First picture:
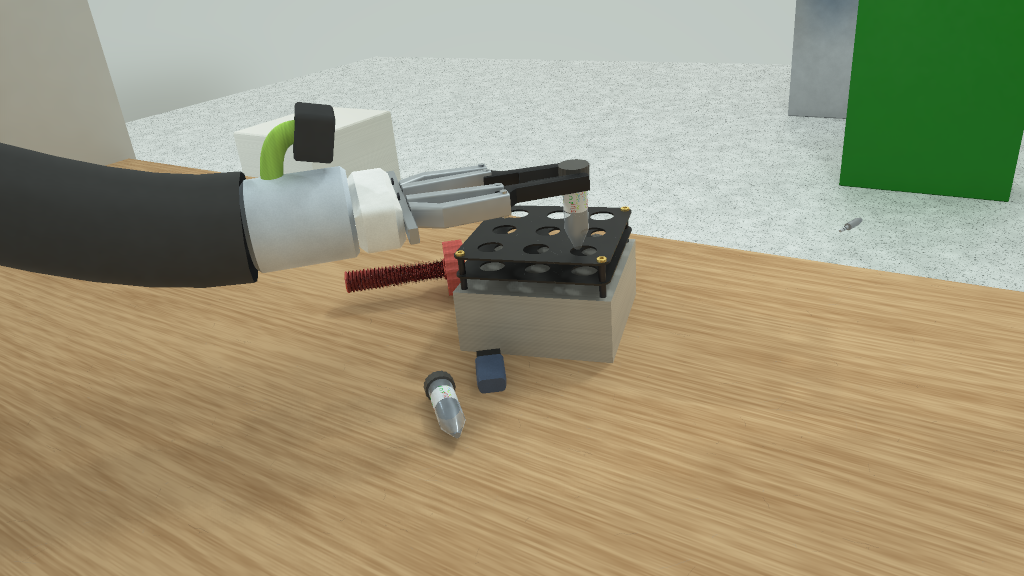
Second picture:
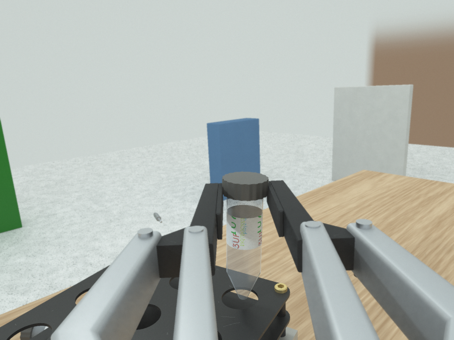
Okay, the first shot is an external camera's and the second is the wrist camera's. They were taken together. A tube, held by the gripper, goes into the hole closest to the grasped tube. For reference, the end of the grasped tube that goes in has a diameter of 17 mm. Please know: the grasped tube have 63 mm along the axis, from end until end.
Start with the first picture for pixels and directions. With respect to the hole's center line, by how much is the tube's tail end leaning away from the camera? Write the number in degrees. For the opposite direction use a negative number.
-3
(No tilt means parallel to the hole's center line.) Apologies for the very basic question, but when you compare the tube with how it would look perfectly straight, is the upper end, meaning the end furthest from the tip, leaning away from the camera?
No
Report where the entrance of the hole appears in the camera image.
[583, 250]
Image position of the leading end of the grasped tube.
[577, 248]
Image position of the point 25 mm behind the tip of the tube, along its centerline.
[576, 216]
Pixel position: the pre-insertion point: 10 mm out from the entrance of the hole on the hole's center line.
[582, 237]
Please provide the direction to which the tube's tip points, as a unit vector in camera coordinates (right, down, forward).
[0.09, 0.87, 0.48]
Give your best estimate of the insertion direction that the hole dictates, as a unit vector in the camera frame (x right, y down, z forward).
[0.08, 0.90, 0.43]
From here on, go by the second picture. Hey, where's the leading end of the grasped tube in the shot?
[243, 297]
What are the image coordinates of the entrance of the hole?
[239, 297]
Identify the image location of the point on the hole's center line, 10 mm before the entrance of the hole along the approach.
[239, 280]
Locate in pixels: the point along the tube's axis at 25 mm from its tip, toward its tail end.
[243, 252]
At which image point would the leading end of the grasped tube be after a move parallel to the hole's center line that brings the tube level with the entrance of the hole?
[243, 302]
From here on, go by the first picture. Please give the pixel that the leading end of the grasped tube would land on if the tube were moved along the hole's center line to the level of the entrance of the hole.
[578, 252]
